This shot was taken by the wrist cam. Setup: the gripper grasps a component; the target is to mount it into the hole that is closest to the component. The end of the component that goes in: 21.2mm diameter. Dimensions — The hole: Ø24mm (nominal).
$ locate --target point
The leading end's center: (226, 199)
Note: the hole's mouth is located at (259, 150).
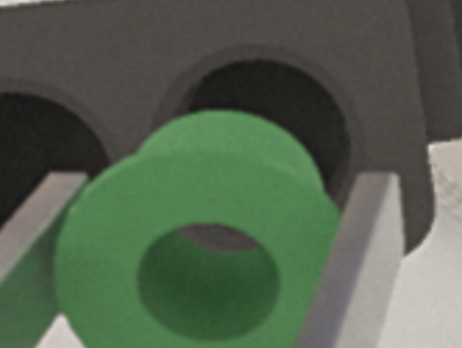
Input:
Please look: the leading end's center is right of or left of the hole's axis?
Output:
left
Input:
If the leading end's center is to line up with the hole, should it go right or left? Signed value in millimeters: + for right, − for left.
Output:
2.4
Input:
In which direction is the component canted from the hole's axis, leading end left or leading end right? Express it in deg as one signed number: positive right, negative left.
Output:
2.0
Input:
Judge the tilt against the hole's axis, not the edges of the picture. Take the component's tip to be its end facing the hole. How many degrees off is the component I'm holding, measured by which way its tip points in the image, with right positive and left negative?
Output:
2.0°
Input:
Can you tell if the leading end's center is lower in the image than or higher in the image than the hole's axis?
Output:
lower
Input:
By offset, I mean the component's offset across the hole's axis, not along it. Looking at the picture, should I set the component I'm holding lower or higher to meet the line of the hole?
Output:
higher
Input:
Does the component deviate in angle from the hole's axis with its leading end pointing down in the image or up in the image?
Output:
up
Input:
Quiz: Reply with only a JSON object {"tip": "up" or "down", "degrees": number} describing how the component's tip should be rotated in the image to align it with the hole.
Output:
{"tip": "down", "degrees": 18.3}
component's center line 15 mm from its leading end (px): (212, 268)
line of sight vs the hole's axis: 7.4 deg
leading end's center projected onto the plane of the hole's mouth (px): (241, 168)
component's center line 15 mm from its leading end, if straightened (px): (214, 223)
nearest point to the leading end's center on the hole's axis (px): (248, 178)
